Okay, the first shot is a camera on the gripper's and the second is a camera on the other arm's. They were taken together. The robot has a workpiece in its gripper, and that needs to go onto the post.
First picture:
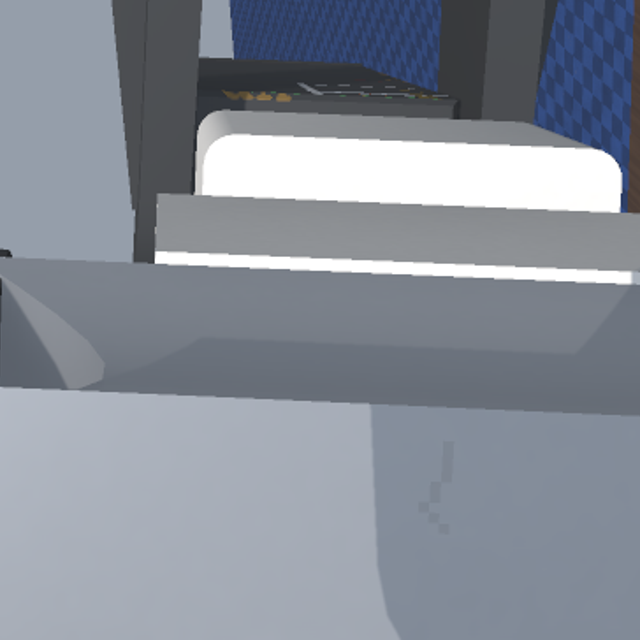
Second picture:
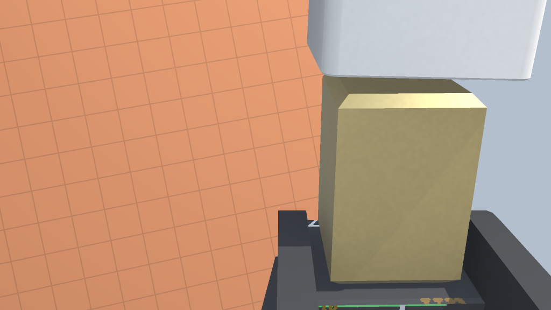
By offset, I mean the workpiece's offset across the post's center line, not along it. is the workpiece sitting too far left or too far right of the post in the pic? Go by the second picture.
too far right
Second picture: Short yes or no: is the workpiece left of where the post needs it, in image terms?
No
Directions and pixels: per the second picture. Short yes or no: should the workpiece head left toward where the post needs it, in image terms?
Yes
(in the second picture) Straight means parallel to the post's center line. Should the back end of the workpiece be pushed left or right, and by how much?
Left, 2°
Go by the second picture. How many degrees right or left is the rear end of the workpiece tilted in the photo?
2° right.
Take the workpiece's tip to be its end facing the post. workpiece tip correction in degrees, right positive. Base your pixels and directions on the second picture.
2
